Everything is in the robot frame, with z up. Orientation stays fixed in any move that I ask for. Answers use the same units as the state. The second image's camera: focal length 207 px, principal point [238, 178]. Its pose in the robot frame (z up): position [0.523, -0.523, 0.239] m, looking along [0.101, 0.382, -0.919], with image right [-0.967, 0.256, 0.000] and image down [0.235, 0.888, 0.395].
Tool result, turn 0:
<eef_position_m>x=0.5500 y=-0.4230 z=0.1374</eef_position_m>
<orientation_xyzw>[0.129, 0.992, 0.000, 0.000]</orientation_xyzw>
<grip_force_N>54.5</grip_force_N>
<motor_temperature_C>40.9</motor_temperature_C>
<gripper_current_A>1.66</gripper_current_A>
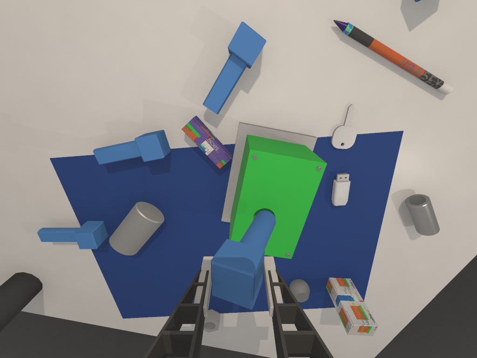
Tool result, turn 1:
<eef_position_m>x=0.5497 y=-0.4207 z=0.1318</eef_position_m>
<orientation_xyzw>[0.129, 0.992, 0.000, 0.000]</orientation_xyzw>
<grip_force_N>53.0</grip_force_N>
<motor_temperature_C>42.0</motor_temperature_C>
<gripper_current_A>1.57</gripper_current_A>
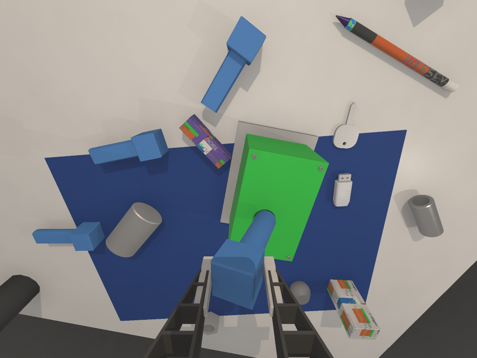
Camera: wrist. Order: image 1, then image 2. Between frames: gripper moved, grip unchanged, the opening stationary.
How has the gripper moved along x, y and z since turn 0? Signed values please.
x=-0.0003 y=0.0023 z=-0.0056
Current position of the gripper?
x=0.5497 y=-0.4207 z=0.1318
